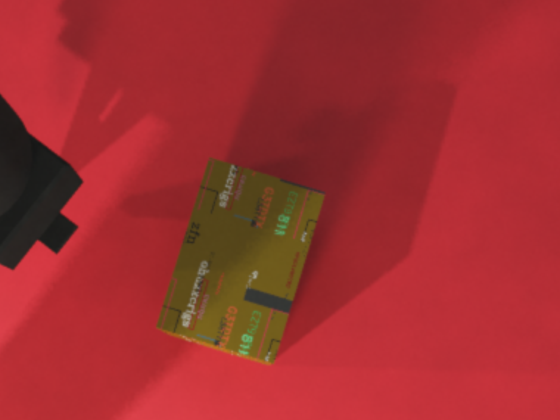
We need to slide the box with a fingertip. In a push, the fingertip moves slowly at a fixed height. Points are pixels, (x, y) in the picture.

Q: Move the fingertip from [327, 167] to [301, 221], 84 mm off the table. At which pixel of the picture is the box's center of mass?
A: [240, 269]

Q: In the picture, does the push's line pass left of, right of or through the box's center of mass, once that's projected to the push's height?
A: Right of it

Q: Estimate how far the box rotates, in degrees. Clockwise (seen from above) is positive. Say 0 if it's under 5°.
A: 10
